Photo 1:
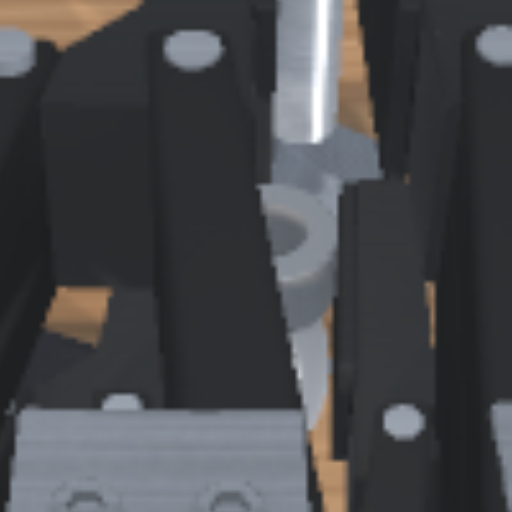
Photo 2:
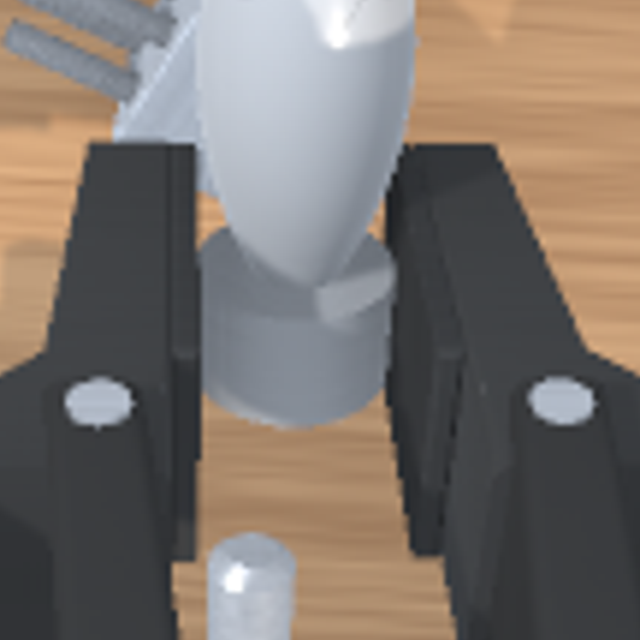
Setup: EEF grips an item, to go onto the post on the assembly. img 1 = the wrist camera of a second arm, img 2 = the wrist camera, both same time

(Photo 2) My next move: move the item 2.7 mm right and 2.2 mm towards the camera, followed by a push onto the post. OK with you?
No. That move goes the wrong way. Move the item 2.7 mm left and 2.2 mm towards the camera. Then guide it straight on.
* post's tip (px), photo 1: (299, 129)
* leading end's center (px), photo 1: (273, 230)
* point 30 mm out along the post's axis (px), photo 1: (291, 286)
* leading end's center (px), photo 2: (289, 369)
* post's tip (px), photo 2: (252, 550)
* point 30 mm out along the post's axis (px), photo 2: (264, 299)
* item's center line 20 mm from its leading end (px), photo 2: (299, 182)
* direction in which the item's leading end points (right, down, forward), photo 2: [-0.01, 0.88, 0.48]
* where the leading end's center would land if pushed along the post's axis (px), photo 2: (280, 537)
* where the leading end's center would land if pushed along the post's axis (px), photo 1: (277, 117)
